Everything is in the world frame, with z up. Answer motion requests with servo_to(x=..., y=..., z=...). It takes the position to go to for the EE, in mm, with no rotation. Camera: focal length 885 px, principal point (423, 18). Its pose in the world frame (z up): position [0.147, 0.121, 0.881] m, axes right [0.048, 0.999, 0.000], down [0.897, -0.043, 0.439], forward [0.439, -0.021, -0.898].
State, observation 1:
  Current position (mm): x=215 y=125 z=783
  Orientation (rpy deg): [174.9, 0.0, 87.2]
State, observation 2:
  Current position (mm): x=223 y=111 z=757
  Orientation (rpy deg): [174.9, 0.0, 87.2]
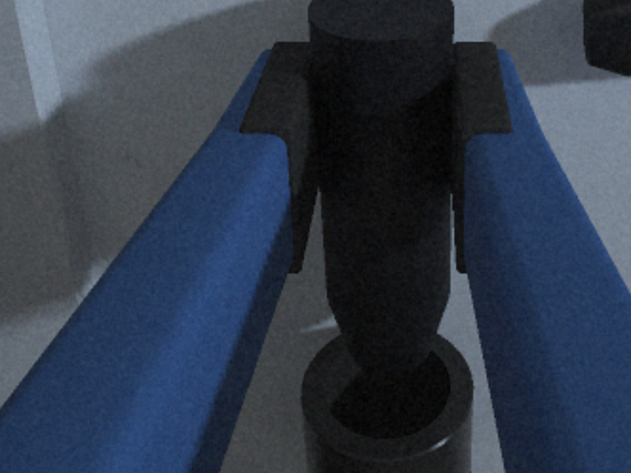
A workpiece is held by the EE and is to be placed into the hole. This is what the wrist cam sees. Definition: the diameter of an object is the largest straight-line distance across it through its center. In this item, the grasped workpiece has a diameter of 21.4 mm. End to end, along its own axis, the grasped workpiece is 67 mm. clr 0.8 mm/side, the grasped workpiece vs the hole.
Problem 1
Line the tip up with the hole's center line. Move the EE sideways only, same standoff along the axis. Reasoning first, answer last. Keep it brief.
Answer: Now at x=223 y=111 z=757
Move by x=0 y=-1 z=2
x: 223 + 0 = 223
y: 111 - 1 = 110
z: 757 + 2 = 759
Answer: servo_to(x=223, y=110, z=759)
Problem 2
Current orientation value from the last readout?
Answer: [174.9, 0.0, 87.2]
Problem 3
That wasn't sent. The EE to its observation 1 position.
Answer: servo_to(x=215, y=125, z=783)
